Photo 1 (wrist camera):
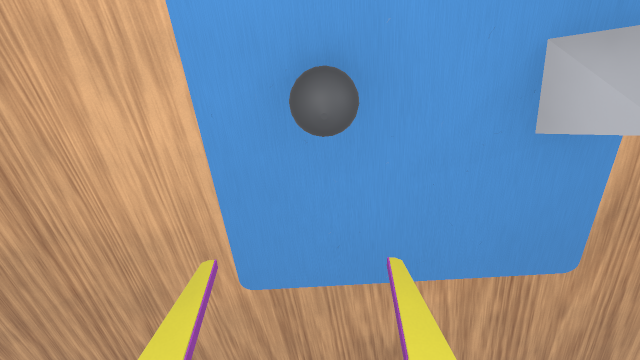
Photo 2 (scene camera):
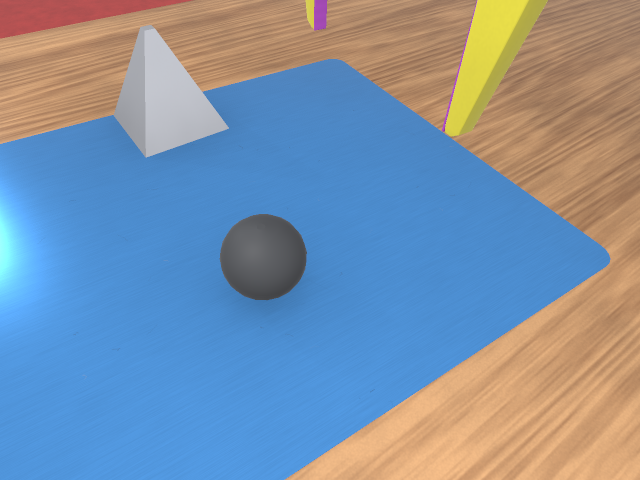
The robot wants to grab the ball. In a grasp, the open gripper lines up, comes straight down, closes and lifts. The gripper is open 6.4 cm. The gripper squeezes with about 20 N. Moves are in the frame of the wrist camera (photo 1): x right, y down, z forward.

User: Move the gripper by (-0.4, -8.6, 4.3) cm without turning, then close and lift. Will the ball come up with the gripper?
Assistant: No.

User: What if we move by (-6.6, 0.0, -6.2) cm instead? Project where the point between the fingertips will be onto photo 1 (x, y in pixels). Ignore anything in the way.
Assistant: (1, 315)

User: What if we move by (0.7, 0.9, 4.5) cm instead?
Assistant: (319, 262)

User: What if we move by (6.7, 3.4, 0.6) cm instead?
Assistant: (473, 347)

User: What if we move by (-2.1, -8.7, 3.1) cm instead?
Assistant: (257, 54)
